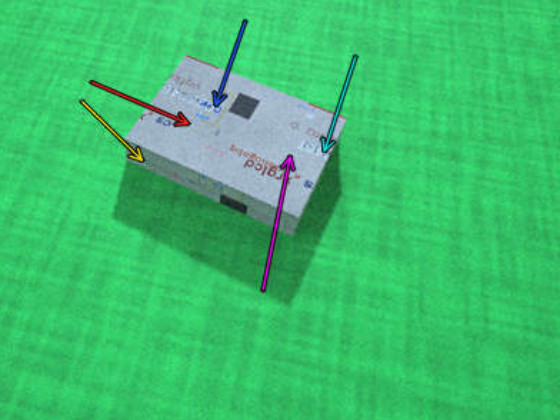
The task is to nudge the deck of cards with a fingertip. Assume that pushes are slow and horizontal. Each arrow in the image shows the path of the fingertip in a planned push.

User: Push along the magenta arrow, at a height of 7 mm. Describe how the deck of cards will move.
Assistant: It slides, and turns counterclockwise by about 35° (seen from above).
